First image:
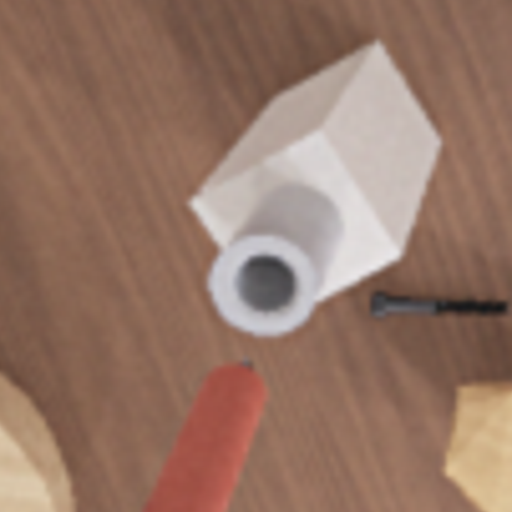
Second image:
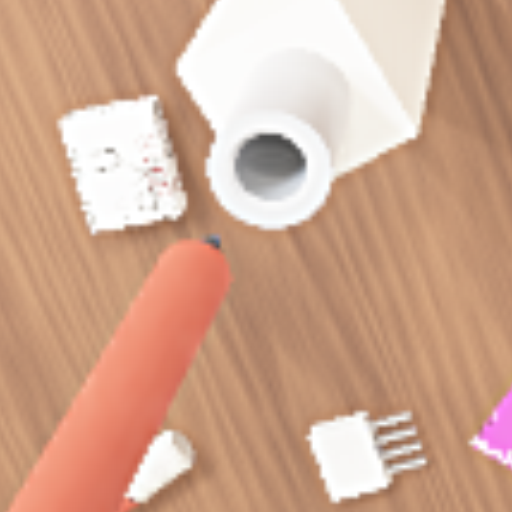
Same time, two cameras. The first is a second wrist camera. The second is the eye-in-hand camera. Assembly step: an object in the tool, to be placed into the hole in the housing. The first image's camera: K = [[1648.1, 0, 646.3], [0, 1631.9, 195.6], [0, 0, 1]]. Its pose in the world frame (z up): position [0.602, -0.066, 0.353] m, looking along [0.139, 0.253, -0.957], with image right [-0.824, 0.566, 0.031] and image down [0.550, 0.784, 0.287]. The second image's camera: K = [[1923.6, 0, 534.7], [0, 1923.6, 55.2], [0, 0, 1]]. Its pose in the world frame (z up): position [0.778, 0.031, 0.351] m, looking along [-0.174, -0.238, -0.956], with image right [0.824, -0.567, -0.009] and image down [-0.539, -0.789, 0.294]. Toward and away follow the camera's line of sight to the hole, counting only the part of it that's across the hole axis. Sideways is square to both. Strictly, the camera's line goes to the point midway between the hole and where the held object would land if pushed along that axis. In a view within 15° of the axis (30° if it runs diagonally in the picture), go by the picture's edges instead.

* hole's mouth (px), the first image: (264, 285)
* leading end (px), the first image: (246, 362)
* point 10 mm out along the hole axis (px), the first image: (251, 307)
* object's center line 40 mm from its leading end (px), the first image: (194, 488)
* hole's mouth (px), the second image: (270, 169)
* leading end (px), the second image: (214, 237)
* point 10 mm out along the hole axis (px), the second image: (259, 196)
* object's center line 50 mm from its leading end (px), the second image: (102, 442)
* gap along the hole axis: 27.8 mm
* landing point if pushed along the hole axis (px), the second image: (249, 158)
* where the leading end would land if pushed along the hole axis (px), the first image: (282, 295)
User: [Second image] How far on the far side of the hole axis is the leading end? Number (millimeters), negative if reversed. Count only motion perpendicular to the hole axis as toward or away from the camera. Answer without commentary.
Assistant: -0.5
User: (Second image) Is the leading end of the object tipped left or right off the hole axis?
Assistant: right
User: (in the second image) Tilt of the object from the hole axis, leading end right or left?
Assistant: right
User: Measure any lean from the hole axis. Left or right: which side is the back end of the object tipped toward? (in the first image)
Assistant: Right
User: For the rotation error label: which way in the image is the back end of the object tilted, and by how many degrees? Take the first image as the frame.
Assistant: Right, 2°
